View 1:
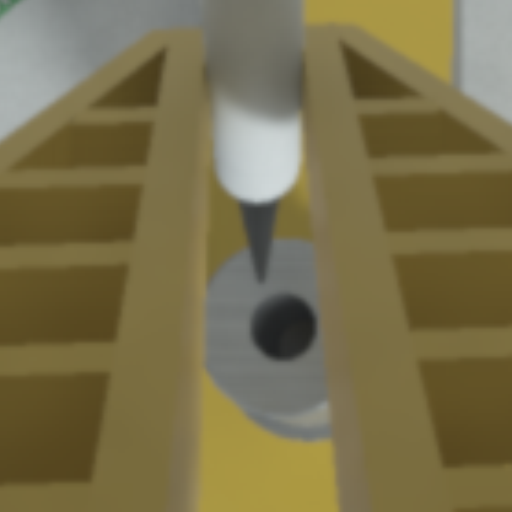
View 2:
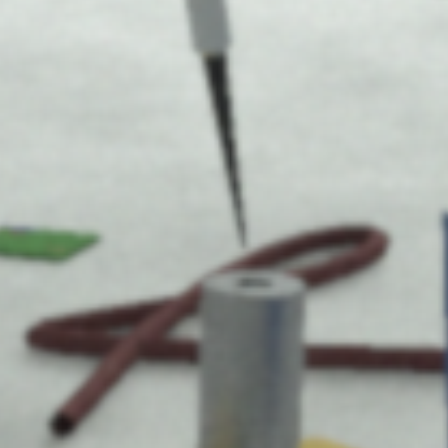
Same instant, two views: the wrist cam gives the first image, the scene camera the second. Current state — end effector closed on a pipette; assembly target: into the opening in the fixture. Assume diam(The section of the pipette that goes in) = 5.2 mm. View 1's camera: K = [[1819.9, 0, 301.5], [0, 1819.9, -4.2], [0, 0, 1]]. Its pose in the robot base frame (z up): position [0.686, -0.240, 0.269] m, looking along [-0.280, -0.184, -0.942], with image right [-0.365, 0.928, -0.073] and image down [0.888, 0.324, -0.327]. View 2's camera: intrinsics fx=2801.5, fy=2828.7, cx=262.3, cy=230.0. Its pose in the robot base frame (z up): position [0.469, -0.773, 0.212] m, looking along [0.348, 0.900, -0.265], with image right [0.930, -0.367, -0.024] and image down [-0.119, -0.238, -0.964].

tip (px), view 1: (261, 279)
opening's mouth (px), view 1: (283, 326)
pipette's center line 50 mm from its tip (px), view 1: (256, 126)
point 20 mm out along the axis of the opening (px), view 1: (267, 312)
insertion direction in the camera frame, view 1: [0.08, 0.25, 0.96]
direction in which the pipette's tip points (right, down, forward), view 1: [-0.01, 0.42, 0.91]
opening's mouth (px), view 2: (254, 283)
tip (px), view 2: (244, 246)
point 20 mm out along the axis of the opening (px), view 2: (257, 184)
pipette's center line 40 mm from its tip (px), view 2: (213, 48)
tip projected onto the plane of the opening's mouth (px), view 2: (243, 288)
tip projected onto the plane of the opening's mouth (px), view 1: (268, 286)
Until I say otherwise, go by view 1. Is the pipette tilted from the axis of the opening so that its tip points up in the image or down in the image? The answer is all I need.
down
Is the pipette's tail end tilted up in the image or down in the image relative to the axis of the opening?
up
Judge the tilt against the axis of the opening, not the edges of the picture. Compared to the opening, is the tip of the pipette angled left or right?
Left.
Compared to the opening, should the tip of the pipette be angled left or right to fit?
Right.
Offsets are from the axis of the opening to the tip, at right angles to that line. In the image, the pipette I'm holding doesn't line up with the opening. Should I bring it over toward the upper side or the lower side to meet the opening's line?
lower
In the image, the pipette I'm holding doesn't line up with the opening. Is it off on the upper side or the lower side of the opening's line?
upper
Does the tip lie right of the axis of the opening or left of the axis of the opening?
left
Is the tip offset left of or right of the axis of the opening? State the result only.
left
